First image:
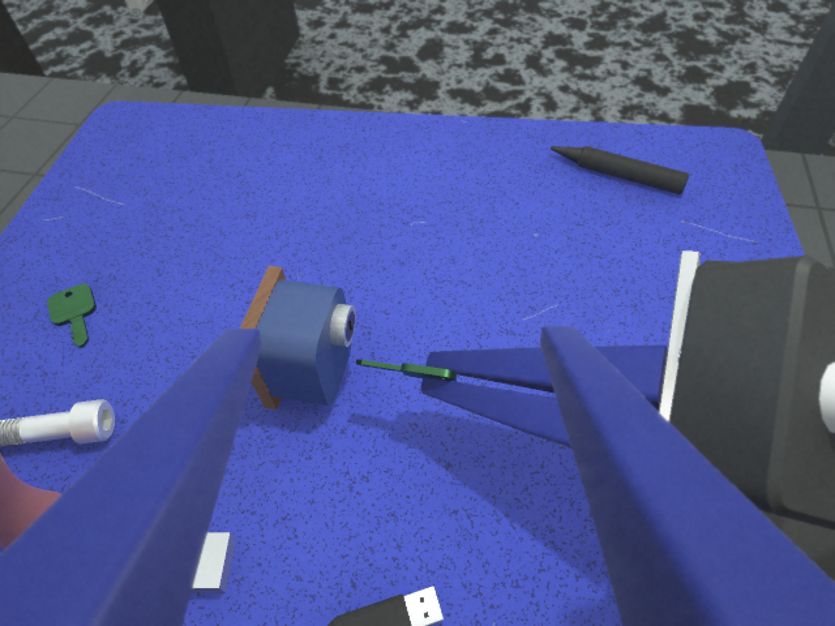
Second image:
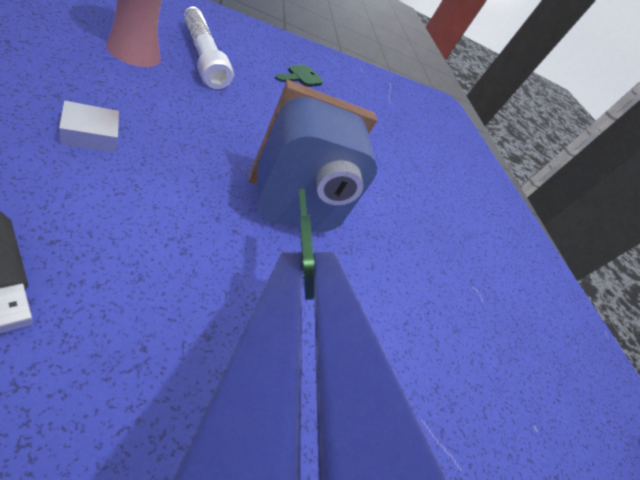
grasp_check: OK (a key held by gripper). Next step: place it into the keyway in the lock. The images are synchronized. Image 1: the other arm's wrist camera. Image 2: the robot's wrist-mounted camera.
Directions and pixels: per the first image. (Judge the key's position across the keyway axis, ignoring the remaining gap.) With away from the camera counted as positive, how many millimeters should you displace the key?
9.1 mm

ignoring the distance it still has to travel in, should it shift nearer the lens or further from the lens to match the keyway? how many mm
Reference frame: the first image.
further from the lens, 9.1 mm

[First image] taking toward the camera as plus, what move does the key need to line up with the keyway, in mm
-9.1 mm

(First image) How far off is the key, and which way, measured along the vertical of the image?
14.7 mm toward the bottom

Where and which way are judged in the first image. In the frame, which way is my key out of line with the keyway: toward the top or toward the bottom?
bottom

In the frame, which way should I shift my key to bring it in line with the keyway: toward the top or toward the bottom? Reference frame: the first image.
top
